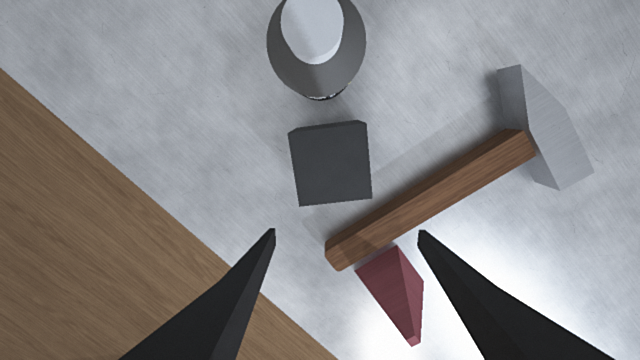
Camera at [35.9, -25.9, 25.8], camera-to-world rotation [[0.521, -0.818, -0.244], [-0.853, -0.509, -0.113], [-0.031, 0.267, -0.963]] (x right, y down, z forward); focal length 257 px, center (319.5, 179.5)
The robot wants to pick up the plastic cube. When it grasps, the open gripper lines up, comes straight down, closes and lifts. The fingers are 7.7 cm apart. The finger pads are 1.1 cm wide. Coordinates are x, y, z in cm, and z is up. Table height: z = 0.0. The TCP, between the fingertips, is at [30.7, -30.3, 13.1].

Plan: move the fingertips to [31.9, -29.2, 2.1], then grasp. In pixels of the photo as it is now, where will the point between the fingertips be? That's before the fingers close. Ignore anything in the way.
[335, 165]

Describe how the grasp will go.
It's held firmly, and lifts cleanly.
